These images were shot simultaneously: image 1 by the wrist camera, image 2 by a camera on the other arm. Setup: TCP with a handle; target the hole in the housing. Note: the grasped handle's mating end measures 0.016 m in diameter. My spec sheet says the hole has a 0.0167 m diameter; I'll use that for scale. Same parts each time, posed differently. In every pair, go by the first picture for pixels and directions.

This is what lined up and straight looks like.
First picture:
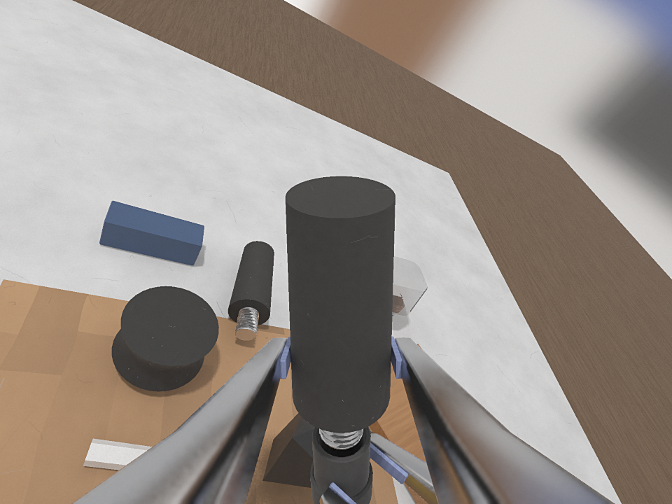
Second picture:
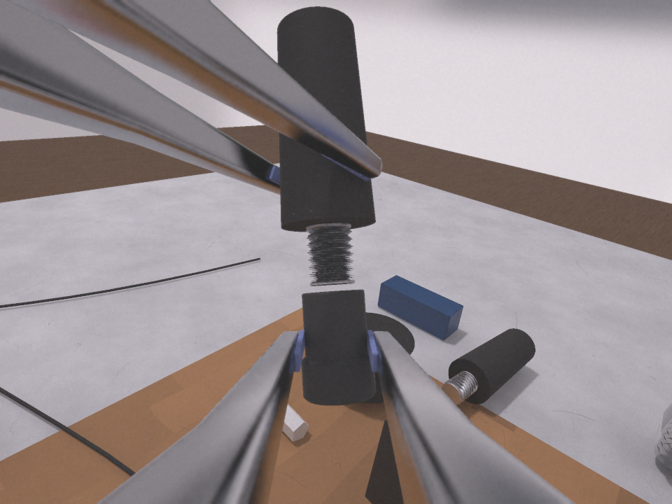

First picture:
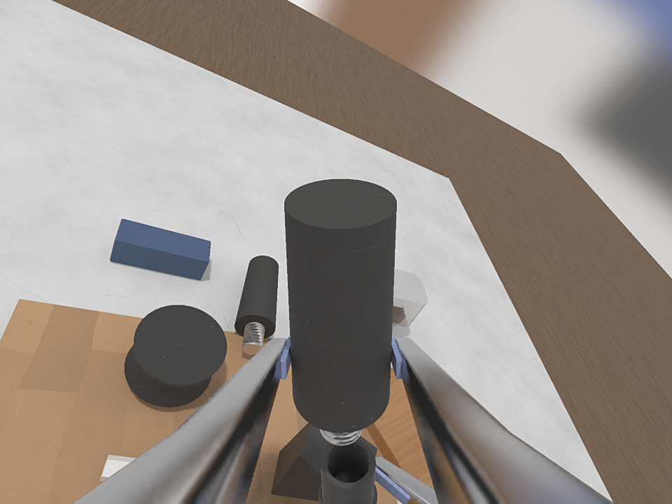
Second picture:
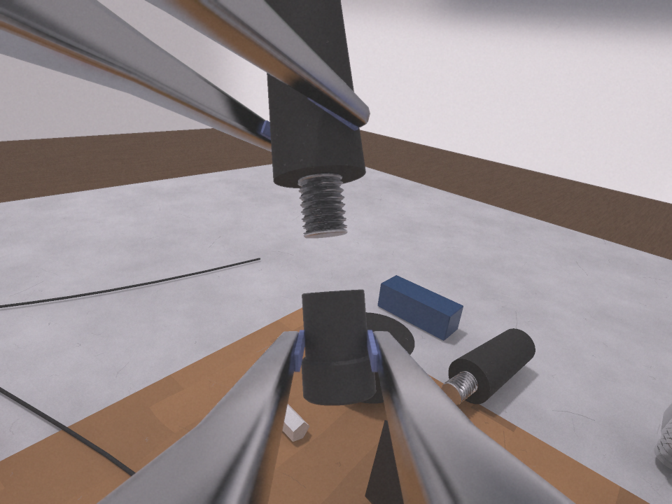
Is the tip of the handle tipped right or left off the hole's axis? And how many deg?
0 degrees
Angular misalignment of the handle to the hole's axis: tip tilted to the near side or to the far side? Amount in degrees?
far side, 3 degrees
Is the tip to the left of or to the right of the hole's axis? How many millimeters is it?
left, 3 mm
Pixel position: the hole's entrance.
[348, 460]

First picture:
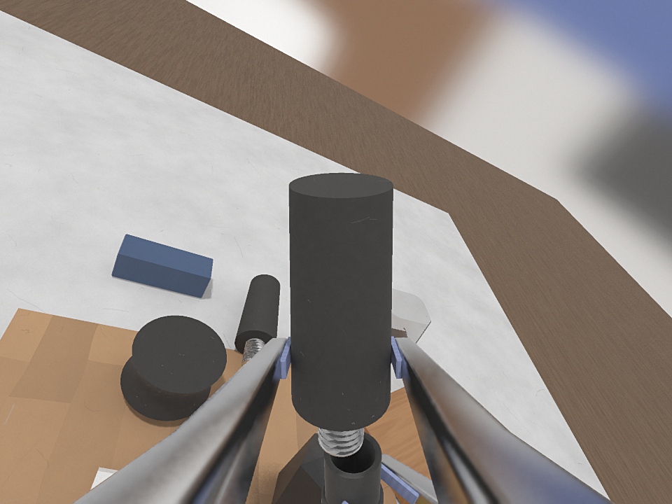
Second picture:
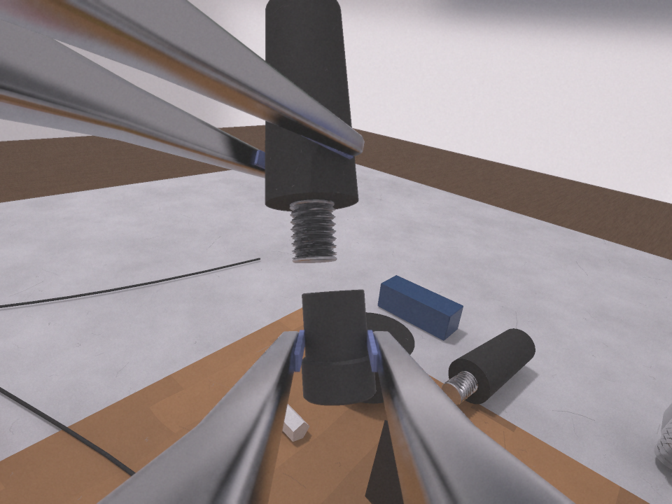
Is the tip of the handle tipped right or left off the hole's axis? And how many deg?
0 degrees
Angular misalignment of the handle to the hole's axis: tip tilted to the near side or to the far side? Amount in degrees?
near side, 1 degree
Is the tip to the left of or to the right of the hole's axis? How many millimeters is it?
left, 4 mm
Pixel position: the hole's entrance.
[352, 451]

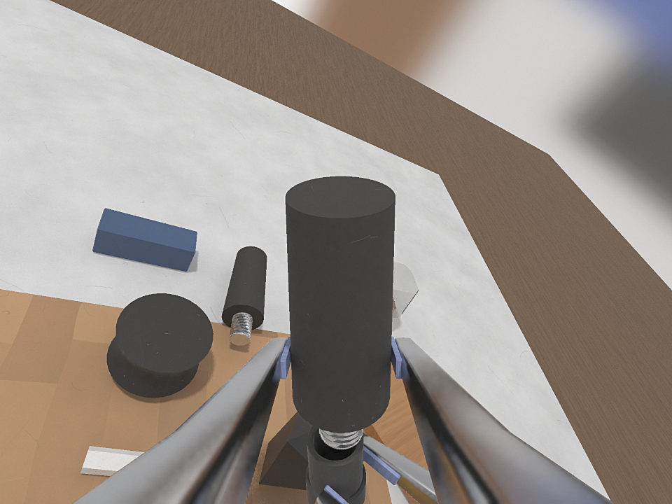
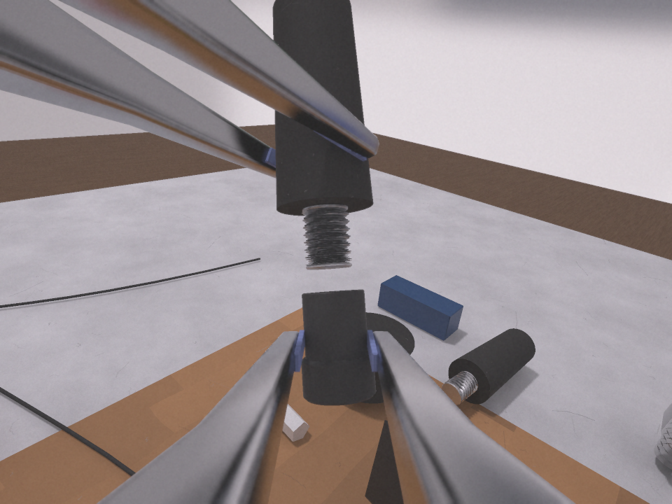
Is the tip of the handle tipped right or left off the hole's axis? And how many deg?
0 degrees
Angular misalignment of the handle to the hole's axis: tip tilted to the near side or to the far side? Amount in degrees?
0 degrees
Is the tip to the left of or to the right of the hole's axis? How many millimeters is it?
right, 2 mm
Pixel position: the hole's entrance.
[335, 438]

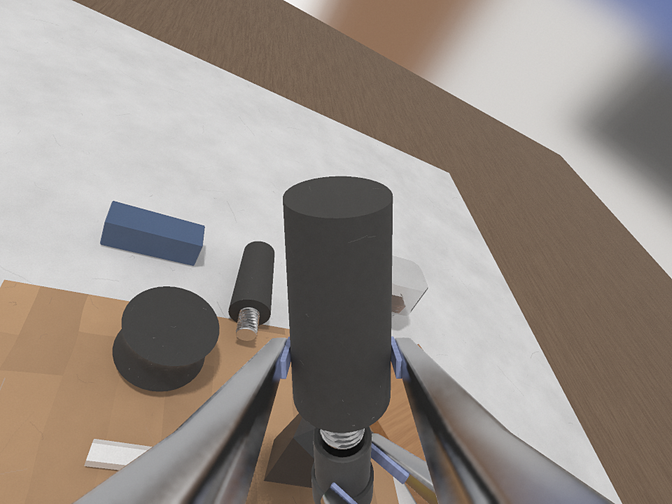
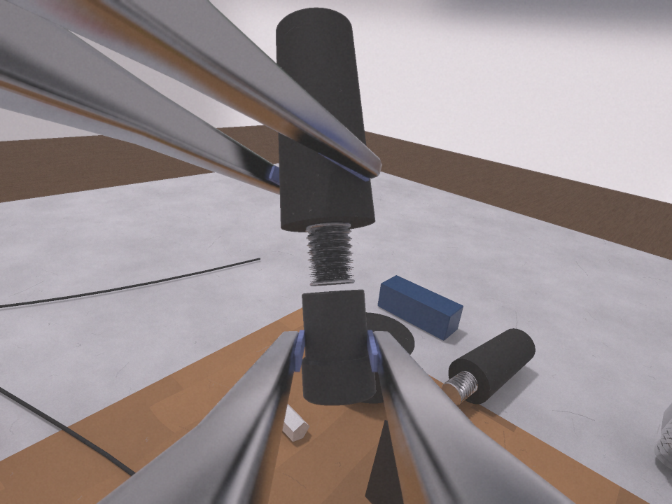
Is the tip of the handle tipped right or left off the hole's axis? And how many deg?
right, 1 degree
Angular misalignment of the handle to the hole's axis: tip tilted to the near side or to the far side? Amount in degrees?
0 degrees
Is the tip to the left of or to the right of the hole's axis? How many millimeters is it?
0 mm
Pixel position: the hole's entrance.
[342, 434]

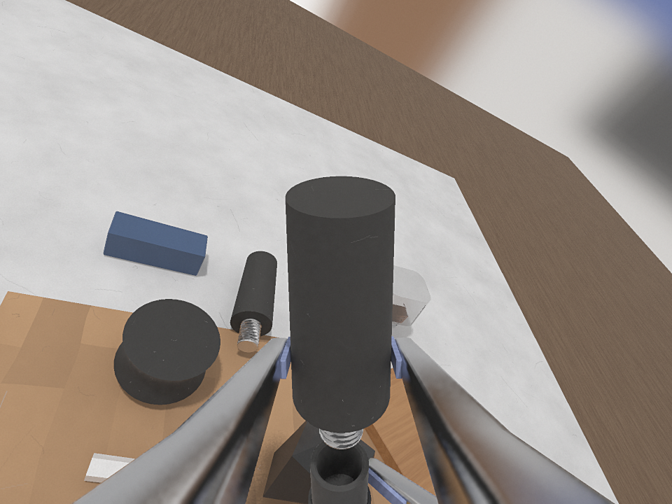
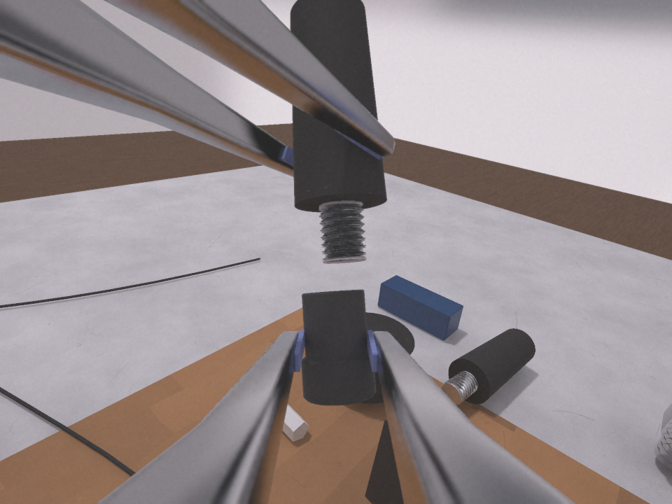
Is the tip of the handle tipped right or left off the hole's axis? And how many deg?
0 degrees
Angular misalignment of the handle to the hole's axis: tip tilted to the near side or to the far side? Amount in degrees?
0 degrees
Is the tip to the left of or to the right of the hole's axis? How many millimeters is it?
right, 1 mm
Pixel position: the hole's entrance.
[339, 461]
